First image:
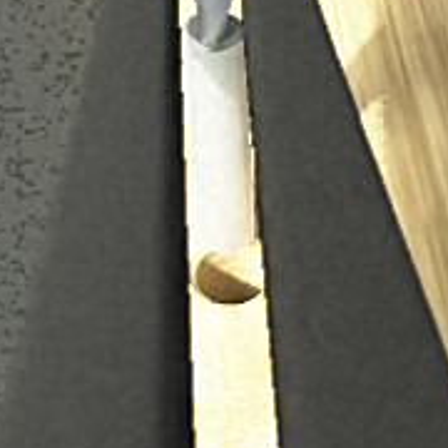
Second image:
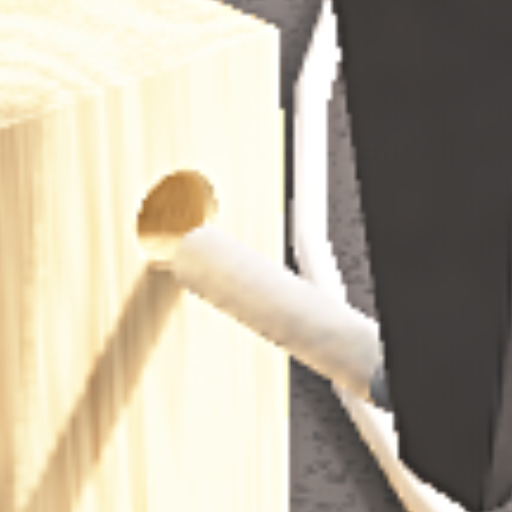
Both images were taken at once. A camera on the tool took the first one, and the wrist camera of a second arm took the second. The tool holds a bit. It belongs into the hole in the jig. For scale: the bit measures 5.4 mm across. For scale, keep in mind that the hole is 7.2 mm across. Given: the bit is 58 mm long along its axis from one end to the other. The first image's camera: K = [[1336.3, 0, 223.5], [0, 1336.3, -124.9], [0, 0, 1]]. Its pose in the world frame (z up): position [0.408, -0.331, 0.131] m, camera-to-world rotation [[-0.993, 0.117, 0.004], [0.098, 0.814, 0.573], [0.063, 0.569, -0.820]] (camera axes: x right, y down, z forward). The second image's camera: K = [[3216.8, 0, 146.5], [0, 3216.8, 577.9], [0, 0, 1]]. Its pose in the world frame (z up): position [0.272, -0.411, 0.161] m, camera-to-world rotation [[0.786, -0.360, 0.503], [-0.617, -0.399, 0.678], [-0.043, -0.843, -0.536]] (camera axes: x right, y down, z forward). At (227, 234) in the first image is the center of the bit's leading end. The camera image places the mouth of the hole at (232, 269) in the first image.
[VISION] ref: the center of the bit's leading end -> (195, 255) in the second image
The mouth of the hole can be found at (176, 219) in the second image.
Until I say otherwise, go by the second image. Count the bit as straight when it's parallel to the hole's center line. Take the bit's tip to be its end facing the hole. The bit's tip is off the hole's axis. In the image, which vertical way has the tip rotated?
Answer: Up
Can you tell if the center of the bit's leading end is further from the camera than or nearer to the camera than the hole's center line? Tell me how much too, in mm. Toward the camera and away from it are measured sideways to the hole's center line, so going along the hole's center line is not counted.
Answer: 1.6 mm further
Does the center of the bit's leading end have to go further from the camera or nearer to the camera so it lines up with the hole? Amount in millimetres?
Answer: 1.6 mm nearer
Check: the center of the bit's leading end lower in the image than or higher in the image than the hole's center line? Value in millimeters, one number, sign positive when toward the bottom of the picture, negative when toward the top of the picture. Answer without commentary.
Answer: 1.8
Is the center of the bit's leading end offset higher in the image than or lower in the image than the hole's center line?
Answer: Lower
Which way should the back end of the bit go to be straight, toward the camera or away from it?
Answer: Away from the camera, by 2°.
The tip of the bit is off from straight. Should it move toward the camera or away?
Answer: toward
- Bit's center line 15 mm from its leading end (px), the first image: (219, 120)
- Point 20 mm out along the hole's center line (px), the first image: (210, 119)
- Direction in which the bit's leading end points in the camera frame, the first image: [0.05, 0.83, 0.56]
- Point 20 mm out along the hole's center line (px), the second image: (342, 305)
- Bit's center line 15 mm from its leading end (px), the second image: (311, 326)
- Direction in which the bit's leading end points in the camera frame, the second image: [-0.58, -0.43, 0.69]
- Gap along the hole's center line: 2.2 mm
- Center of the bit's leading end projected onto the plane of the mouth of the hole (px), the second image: (178, 246)
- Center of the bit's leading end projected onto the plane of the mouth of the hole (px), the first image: (229, 248)
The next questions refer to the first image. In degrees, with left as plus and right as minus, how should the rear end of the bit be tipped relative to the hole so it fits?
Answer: +3°
